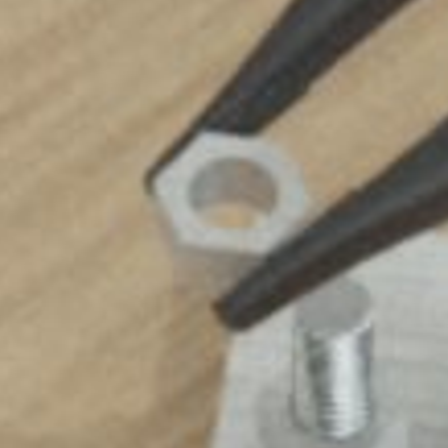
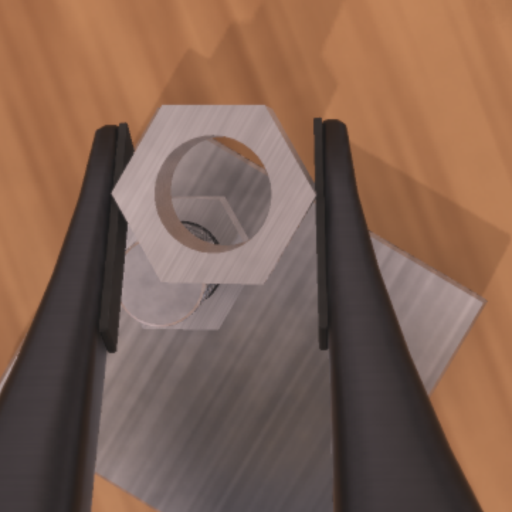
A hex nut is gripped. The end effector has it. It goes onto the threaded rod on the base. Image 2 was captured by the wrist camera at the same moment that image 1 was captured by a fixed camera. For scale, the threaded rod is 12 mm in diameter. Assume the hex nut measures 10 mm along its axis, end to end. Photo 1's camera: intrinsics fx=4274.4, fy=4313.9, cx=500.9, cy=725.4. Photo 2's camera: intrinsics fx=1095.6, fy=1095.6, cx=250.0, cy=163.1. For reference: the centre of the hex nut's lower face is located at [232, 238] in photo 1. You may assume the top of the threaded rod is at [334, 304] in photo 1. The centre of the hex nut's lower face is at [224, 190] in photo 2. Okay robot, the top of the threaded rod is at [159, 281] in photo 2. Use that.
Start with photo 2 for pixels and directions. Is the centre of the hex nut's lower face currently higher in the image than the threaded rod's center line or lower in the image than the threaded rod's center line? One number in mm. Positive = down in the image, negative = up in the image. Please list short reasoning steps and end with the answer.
Leading end at [224, 190], threaded rod at [159, 281]
Gap along the axis ≈ 9.6 mm
Pushed straight on, it lands at [230, 188]
Its miss has a component of 93.4 px up in the image
Scale that way ≈ 7.94 px/mm
Offset = 93.4 / 7.94 = 11.8 mm
So: -11.8

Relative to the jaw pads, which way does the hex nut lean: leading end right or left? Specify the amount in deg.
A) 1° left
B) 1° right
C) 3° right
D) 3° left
C
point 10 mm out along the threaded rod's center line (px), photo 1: [335, 259]
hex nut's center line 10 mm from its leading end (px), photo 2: [212, 194]
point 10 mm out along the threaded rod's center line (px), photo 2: [147, 291]
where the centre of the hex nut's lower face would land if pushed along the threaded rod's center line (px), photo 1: [233, 282]
